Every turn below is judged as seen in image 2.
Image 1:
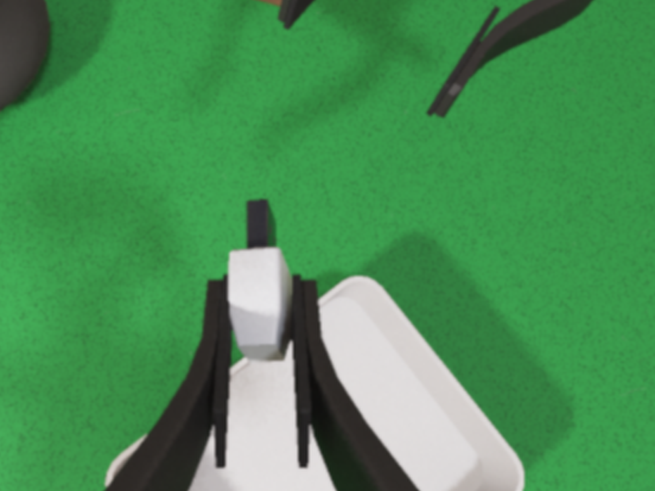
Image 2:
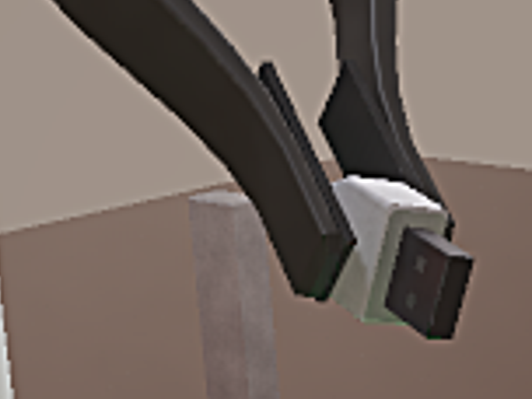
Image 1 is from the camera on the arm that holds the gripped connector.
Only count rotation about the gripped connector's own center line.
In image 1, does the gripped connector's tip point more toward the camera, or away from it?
Away
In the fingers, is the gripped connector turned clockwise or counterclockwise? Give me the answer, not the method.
Clockwise
